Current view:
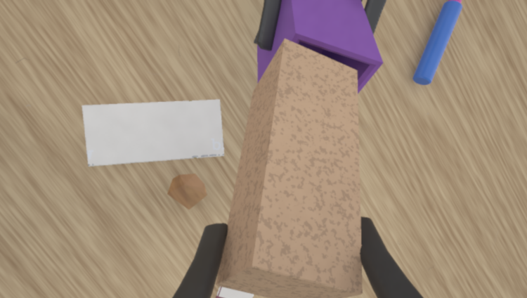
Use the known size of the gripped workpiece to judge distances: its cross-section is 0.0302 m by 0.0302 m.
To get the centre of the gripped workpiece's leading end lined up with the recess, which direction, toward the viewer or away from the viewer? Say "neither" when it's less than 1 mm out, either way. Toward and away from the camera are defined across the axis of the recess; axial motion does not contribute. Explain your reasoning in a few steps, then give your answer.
Tip at (301, 81), recess at (316, 85)
Gap along the axis ≈ 8.0 mm
Pushed straight in, it lands at (300, 68)
Its miss has a component of 20.1 px toward the viewer
Scale that way ≈ 1.85 px/mm
Offset = 20.1 / 1.85 = 10.9 mm
So: away
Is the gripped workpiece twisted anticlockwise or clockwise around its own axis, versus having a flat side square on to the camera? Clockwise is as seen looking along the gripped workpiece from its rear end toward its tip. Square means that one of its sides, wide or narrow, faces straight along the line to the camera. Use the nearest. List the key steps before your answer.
Across its tip, its midline runs from (267, 67) to (334, 94)
Square to the camera, that would run from (264, 79) to (340, 83)
So it's rolled about 25° clockwise
So: clockwise
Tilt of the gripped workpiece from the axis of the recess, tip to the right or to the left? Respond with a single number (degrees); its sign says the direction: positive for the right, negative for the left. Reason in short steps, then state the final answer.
Tip at (301, 81)
50 mm back along its center line: (291, 191)
If it were straight, that would be at (315, 187)
The difference has a component of 24.9 px to the left
At about 3.16 px/mm, that's 24.9 / 3.16 = 7.9 mm
Its rear end leans asin(7.9 / 50) = 9° that way, so its tip points to the right
So: 9
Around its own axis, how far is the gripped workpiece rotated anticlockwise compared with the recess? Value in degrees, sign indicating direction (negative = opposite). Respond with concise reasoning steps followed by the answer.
Across its tip, its midline runs from (267, 67) to (334, 94)
Matched to the recess, that would run from (266, 67) to (334, 93)
So it's rolled about 2° clockwise
So: -2
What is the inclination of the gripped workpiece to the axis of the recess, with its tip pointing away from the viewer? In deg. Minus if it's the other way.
-2
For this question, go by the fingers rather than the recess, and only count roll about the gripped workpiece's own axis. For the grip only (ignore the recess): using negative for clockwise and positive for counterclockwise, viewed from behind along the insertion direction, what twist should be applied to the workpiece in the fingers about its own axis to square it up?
28°
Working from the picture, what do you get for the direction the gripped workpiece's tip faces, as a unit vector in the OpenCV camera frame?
[0.15, -0.85, 0.51]
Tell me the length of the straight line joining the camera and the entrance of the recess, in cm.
15.4 cm
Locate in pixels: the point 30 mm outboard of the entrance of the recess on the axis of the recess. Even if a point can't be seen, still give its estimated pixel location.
(325, 138)
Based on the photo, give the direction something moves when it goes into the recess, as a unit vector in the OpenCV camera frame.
[0.00, -0.82, 0.58]
